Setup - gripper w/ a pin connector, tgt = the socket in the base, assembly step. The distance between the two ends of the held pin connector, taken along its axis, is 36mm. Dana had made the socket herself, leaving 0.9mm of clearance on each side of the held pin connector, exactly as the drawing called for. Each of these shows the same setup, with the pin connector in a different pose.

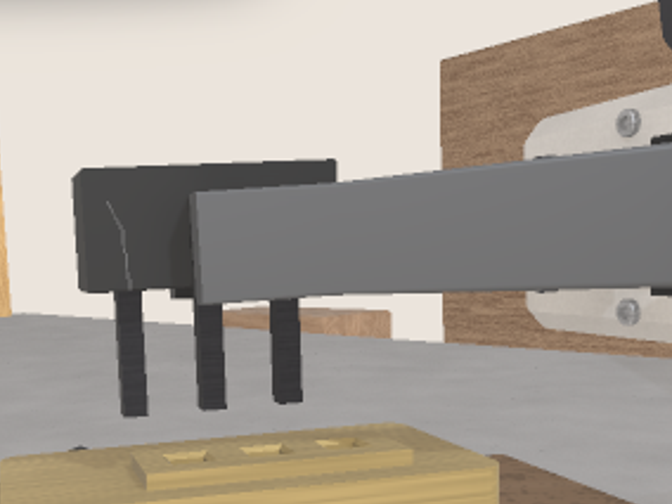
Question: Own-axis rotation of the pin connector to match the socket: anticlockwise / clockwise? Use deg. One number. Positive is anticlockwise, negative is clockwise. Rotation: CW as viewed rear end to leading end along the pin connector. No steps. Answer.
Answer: -1
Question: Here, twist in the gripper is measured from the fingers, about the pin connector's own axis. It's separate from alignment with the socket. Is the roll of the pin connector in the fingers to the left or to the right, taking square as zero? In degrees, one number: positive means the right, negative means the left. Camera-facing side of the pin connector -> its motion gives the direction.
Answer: 1
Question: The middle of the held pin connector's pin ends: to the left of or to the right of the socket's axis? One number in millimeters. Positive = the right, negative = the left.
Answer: -8
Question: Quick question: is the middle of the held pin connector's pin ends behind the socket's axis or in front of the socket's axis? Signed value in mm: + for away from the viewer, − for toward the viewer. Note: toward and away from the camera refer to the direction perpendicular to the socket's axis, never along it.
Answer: 1
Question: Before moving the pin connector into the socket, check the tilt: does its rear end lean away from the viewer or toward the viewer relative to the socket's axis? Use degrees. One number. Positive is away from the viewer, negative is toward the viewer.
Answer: 0
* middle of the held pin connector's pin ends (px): (212, 408)

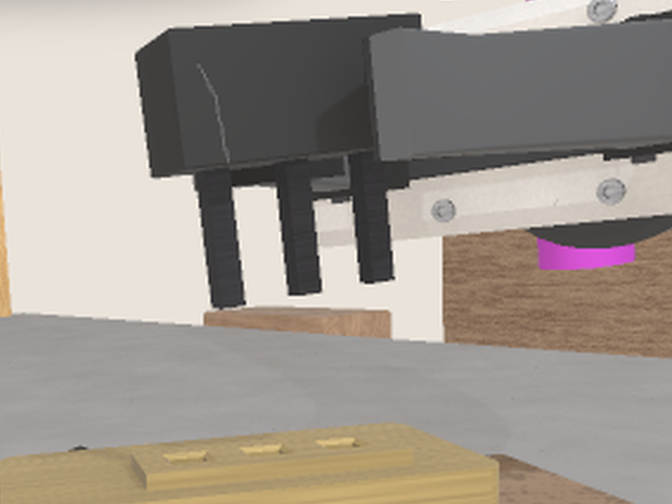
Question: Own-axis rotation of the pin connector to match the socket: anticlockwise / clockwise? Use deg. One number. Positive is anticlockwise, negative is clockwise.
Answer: -10
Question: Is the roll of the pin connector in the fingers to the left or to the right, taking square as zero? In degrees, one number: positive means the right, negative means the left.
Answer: -29
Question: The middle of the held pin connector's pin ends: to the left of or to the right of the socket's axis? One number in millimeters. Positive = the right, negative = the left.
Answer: 6
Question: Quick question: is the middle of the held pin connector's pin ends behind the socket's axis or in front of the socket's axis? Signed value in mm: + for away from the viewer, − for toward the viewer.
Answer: -4
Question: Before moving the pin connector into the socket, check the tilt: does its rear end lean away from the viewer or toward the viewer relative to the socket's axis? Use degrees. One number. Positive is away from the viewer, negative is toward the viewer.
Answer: -2
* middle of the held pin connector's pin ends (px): (305, 293)

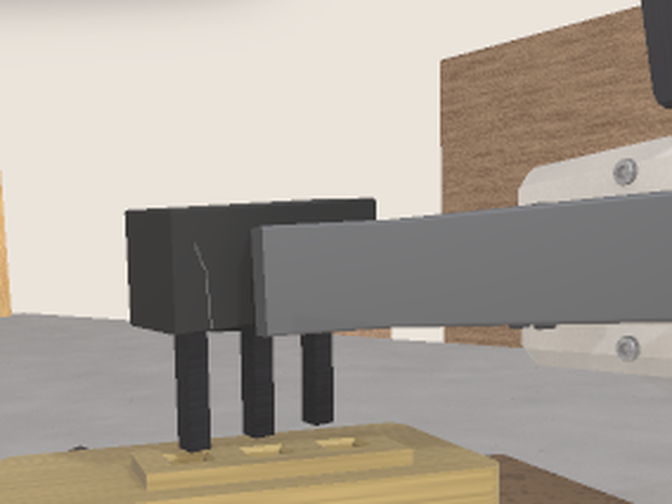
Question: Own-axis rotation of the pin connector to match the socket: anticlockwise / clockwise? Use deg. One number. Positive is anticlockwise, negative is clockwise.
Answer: -20
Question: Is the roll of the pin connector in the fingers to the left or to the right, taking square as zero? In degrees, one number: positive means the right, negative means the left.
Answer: 16
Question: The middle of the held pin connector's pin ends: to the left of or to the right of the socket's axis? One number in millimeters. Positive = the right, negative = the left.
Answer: -1
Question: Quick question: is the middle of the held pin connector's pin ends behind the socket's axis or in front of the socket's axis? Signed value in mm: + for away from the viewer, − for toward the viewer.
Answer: 6
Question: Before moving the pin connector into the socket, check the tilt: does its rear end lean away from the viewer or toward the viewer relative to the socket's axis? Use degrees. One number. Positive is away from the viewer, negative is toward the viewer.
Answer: -4
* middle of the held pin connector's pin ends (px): (258, 434)

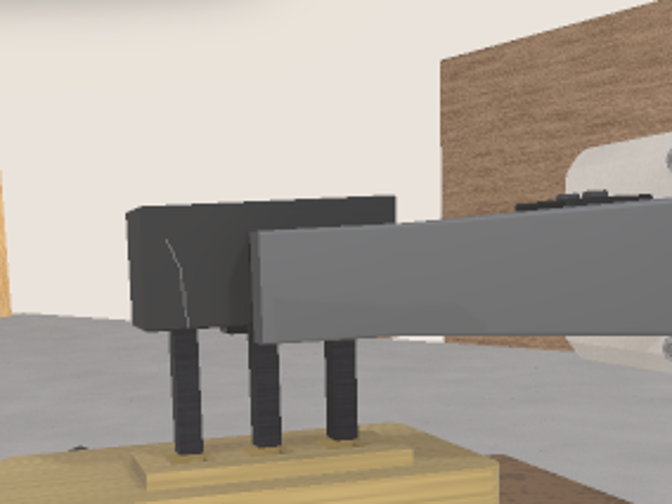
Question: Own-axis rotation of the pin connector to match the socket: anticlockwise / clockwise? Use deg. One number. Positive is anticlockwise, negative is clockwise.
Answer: 0
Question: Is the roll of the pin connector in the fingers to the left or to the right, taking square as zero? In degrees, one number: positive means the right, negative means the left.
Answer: 0
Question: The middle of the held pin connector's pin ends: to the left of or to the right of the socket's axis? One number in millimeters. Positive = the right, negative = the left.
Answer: 0
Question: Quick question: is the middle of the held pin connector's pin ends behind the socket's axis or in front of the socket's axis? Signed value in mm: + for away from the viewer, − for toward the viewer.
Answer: 0
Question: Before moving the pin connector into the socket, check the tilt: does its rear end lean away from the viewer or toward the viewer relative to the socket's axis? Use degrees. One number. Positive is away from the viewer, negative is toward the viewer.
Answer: 0
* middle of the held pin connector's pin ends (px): (266, 444)

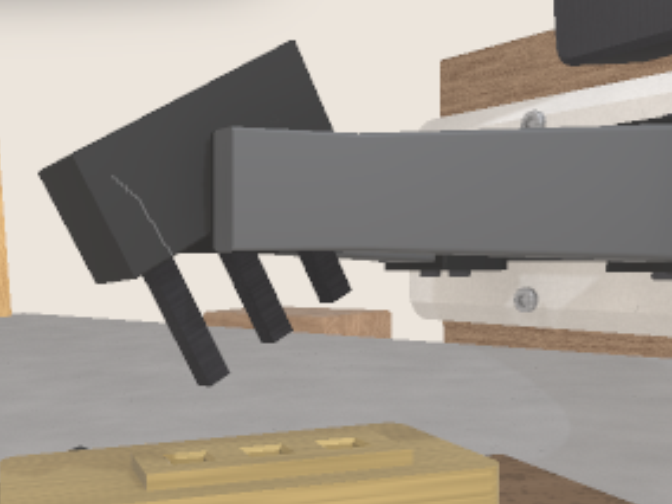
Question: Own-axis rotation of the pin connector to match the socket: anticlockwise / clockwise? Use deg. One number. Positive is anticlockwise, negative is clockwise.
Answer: -17
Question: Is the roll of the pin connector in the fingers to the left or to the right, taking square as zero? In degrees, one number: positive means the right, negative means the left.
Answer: 1
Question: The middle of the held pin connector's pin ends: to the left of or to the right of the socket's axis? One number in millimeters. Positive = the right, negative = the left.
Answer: 2
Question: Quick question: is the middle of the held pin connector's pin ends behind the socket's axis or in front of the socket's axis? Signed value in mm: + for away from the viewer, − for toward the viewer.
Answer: -4
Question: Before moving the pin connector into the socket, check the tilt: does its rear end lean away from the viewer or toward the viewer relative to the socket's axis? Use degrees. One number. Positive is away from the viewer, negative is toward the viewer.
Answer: -11
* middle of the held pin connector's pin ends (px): (277, 336)

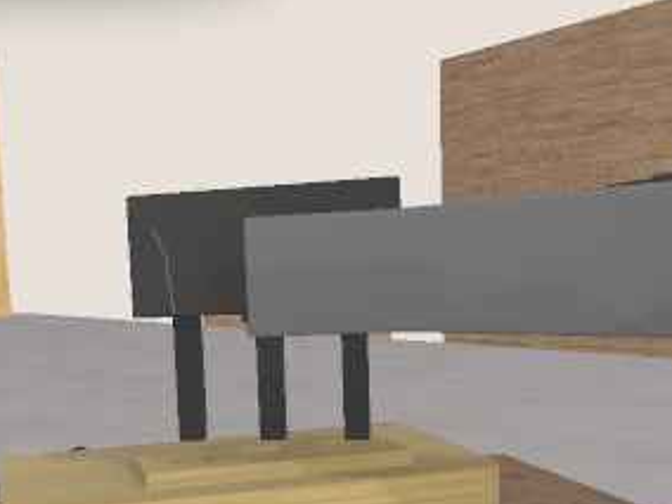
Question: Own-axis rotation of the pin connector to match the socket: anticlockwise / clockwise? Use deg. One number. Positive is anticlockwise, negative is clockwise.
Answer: 23
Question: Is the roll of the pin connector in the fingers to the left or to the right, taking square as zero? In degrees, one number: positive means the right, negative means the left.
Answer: -10
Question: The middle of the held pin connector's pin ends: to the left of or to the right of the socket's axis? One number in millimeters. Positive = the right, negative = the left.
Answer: 1
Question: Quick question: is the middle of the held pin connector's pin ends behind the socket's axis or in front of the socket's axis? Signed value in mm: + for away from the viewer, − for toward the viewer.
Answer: -3
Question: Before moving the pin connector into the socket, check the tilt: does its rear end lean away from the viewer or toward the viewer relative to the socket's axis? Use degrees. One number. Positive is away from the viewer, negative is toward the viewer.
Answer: 0
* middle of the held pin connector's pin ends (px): (273, 437)

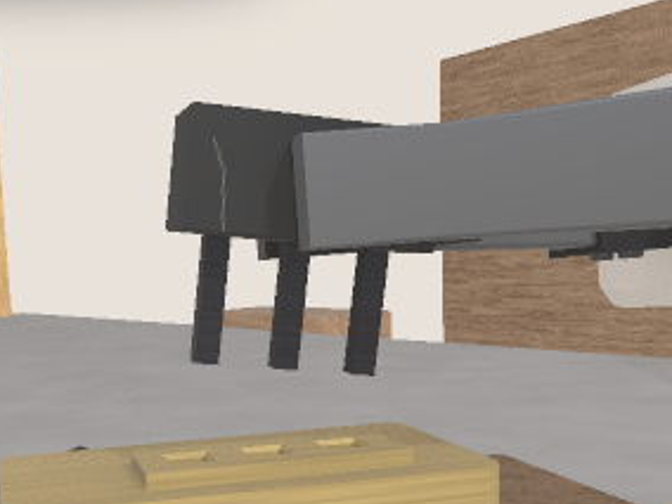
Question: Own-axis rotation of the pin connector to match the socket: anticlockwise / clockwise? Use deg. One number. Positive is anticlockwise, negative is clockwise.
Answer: 1
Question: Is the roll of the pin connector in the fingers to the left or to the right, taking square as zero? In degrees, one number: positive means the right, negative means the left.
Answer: -1
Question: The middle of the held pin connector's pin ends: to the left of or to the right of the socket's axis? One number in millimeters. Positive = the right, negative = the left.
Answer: 3
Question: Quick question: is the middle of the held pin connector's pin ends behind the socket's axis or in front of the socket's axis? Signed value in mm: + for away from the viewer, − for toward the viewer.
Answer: 1
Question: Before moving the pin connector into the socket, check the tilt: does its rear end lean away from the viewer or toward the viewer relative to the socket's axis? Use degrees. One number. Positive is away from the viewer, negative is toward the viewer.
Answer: 1
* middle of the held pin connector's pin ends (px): (282, 368)
